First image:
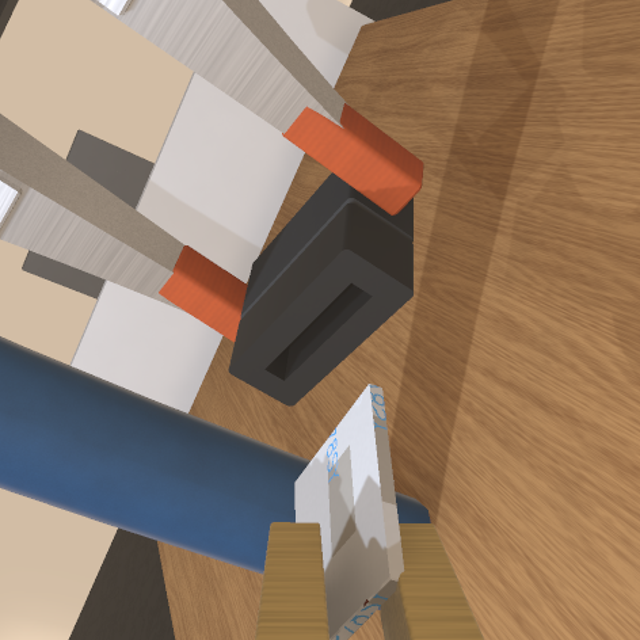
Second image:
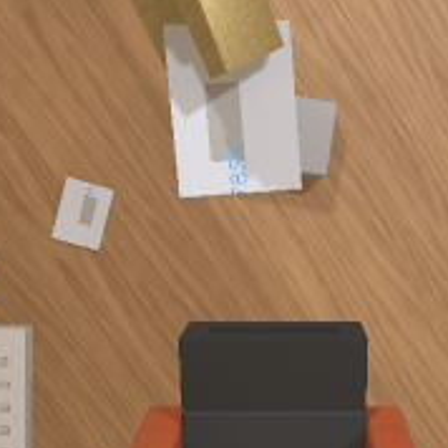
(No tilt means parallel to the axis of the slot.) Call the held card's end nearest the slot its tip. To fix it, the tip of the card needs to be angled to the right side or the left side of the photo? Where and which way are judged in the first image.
It needs to be angled to the right side.
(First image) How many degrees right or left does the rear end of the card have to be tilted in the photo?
6° left.
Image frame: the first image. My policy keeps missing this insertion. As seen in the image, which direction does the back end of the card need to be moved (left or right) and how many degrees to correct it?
Left, 6 degrees
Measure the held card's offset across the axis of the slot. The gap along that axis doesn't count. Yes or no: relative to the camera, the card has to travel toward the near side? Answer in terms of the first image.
No
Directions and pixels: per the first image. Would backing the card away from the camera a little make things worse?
No
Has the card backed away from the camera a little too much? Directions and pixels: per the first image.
No
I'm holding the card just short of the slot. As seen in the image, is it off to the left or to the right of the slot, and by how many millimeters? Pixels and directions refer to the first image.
To the right, 5.0 mm
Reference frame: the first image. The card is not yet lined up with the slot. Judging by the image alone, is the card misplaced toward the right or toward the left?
Toward the right
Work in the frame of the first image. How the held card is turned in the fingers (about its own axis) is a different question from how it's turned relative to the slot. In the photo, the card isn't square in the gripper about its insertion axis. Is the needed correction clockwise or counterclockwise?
Counterclockwise
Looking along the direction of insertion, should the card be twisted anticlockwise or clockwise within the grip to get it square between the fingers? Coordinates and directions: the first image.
anticlockwise
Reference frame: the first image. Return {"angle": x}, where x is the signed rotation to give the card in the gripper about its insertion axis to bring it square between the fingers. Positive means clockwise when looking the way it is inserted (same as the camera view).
{"angle": -25}
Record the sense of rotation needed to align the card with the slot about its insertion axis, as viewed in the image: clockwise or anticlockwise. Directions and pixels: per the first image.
clockwise
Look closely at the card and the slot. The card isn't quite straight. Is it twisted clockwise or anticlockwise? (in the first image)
anticlockwise
